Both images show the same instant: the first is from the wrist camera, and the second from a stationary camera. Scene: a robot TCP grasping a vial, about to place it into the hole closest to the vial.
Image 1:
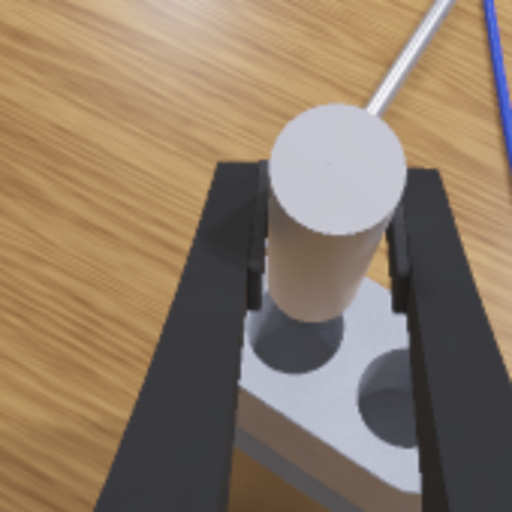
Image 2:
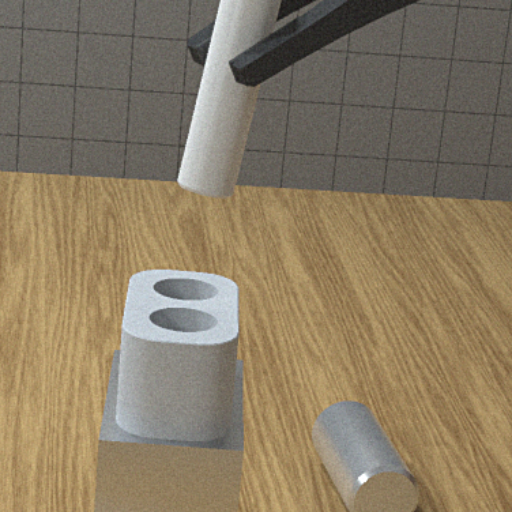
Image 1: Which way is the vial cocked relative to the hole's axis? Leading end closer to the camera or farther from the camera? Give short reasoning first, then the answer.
If it were straight, the vial would be seen about 23° from end-on
It's seen about 12° from end-on
Its top leans 23 - 12 = 11° closer to the camera, so its leading end points farther from the camera
Final answer: Farther

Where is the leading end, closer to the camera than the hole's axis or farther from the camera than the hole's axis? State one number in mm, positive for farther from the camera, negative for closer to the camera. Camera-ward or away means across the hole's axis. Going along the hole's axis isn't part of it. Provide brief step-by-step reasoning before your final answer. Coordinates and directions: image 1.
Image 1: leading end at (313,275), hole at (295,326)
Image 2: leading end at (204,190), hole at (183,319)
Let g be the gap along the axis, d the offset away from image 1's camera, and s the offset to the right in image 1
s ≈ 2.3 mm
In image 1 it looks 8.3 mm out along the axis: 0.35 g + 0.94 d - 0.01 s = 8.3
In image 2 it looks 35.6 mm out along the axis: 0.94 g - 0.17 d + 0.31 s = 35.6
Solving: g = 36.3 mm, d = -4.7 mm
Final answer: -4.7
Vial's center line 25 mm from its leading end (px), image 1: (322,238)
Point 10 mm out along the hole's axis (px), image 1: (297,307)
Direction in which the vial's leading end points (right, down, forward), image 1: [-0.13, 0.39, 0.91]
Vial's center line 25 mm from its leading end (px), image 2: (226,102)
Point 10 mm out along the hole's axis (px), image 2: (186,285)
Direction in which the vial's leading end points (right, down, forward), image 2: [-0.25, 0.94, 0.25]
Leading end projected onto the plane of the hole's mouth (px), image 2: (194,315)
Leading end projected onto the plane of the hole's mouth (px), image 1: (305,350)

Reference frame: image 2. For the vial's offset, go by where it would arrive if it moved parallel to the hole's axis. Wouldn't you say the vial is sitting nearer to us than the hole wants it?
No

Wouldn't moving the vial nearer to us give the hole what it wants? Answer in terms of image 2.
Yes
